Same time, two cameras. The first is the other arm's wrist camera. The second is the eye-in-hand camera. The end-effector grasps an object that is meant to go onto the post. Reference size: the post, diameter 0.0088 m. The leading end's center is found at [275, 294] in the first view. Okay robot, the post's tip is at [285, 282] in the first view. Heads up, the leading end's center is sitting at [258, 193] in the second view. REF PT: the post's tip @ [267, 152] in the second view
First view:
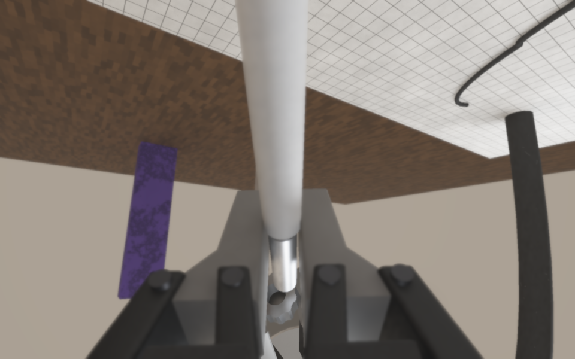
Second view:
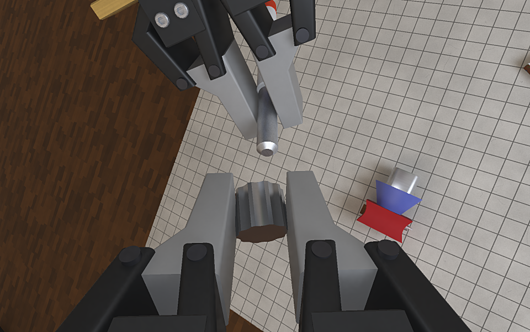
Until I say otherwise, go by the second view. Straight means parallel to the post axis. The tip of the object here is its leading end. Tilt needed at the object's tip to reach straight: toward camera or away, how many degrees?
Away, 5°
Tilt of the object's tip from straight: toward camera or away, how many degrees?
Toward, 5°
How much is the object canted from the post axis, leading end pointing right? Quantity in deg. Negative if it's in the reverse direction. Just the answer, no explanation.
-7
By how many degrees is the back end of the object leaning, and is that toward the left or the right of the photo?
7°, toward the right.
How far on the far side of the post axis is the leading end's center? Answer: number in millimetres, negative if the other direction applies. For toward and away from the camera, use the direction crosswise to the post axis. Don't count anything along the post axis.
4.0
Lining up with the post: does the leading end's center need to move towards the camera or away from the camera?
towards
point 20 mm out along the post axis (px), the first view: [285, 302]
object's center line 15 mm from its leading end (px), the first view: [279, 302]
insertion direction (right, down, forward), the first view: [-0.01, -0.68, -0.73]
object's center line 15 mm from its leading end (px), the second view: [262, 232]
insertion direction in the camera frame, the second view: [0.01, -0.79, 0.61]
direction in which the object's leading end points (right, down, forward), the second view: [-0.11, -0.84, 0.53]
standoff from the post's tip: 16.2 mm
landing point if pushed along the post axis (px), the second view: [259, 158]
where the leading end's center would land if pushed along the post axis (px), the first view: [273, 277]
